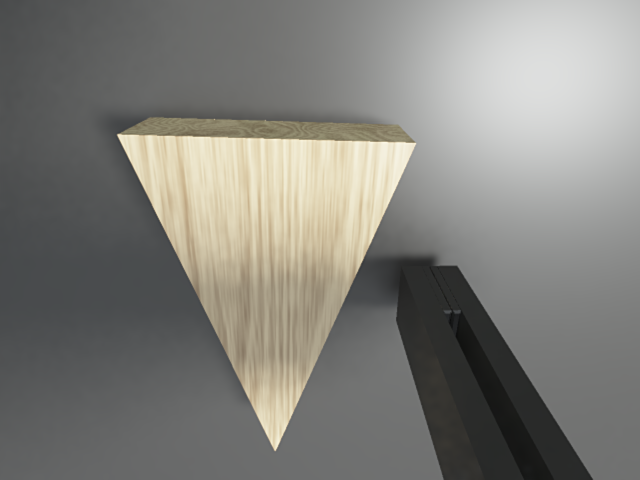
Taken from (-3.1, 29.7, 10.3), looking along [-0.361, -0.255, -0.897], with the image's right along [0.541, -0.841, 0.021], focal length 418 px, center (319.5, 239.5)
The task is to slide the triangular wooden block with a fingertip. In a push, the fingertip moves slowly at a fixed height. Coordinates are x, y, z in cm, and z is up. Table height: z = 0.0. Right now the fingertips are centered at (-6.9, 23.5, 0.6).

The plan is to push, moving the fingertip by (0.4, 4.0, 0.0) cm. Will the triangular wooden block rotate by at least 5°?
Yes.
